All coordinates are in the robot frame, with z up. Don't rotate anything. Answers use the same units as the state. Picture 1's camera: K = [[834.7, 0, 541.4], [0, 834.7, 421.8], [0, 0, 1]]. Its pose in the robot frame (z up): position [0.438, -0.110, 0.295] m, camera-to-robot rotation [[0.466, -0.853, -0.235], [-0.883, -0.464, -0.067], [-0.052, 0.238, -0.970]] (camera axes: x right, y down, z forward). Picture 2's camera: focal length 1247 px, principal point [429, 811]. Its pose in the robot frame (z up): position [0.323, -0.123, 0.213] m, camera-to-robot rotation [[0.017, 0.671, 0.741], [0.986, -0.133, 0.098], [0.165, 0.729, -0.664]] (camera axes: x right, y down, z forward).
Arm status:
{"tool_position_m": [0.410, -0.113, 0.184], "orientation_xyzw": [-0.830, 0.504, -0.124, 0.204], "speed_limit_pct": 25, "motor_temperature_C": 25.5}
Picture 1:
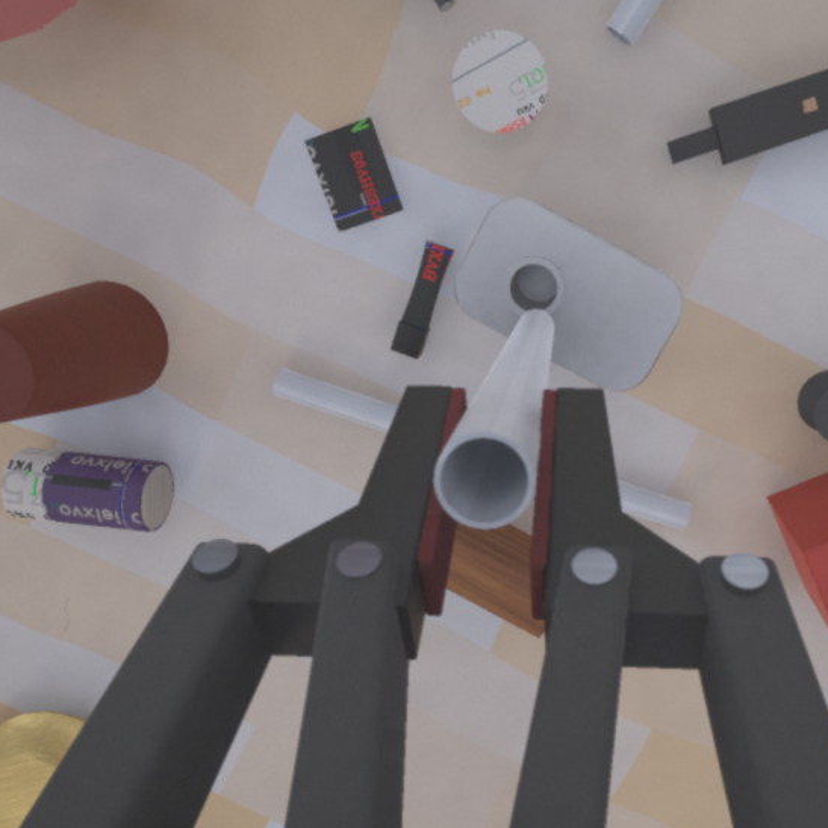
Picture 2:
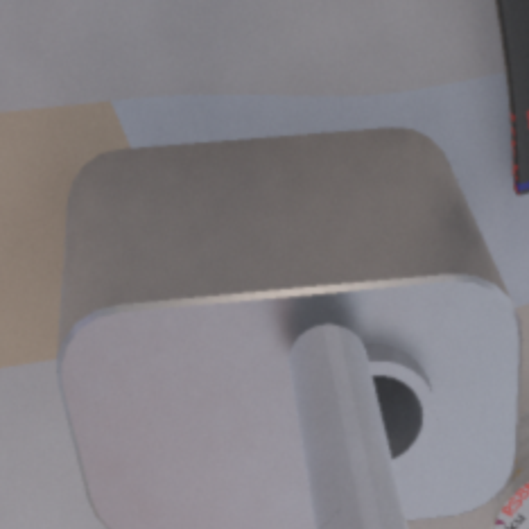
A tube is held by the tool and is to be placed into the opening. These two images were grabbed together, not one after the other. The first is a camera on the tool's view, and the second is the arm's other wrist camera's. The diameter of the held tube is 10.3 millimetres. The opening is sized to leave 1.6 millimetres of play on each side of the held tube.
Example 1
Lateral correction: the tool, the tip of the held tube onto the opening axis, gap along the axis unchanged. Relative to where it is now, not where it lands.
[0.009, 0.006, 0.000]
